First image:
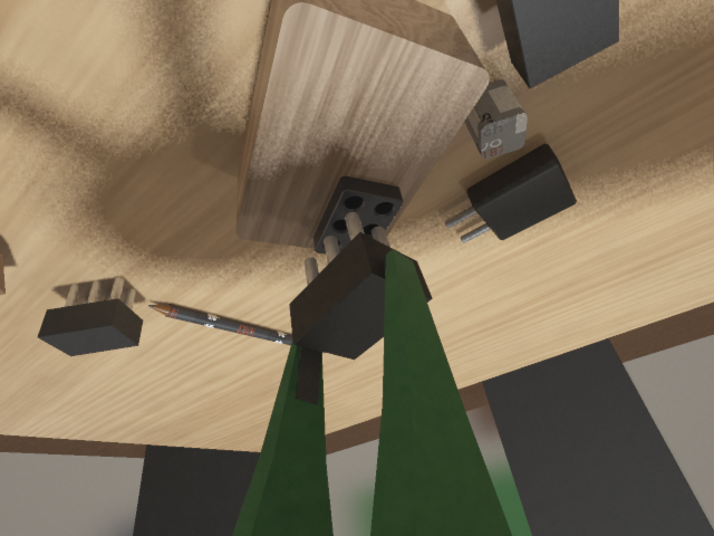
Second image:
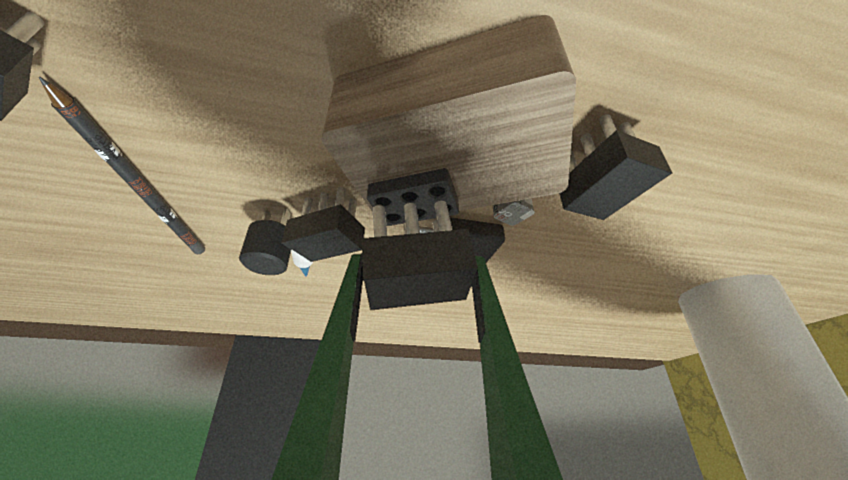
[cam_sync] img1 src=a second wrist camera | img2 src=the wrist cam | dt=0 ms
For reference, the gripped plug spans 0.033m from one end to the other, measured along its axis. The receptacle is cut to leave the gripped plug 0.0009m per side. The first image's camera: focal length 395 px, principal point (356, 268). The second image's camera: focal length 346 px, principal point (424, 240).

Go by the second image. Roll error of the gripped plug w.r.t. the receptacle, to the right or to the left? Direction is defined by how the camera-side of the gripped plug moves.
Right
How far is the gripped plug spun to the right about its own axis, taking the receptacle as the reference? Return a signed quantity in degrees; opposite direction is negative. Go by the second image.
20
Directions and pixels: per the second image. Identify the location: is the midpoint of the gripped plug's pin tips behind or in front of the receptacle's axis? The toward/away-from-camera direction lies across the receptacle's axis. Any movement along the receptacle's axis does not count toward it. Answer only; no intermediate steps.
In front
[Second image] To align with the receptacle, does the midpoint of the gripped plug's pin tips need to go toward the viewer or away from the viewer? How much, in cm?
Away, 0.68 cm
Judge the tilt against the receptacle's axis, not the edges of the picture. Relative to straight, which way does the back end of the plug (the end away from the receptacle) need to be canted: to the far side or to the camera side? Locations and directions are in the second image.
Far side
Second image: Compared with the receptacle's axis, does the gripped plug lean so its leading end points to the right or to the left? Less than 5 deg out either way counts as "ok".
Left
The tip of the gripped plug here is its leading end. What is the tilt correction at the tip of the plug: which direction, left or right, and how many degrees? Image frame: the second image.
Right, 8°
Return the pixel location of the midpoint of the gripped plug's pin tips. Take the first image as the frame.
(343, 246)
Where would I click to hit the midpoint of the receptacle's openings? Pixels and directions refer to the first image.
(356, 228)
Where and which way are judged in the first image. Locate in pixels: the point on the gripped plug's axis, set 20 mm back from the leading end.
(354, 289)
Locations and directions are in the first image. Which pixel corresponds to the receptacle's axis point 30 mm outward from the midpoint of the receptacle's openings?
(369, 296)
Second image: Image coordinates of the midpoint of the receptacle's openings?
(414, 206)
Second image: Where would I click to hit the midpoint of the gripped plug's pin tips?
(409, 216)
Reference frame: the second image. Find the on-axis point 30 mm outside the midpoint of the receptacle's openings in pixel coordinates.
(413, 268)
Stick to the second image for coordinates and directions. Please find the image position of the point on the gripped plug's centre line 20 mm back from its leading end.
(415, 259)
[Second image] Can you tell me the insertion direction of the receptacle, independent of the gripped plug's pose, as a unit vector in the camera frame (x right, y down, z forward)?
[0.00, -0.85, 0.52]
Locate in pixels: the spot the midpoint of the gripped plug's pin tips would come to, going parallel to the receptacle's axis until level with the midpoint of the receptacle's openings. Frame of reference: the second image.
(410, 196)
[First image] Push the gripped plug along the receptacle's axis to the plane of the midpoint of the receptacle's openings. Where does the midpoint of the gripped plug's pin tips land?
(340, 225)
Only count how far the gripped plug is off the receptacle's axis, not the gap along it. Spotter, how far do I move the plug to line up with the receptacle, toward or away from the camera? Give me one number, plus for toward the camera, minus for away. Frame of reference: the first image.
-3.7 mm
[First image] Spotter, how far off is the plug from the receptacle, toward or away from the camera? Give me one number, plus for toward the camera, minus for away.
+3.7 mm
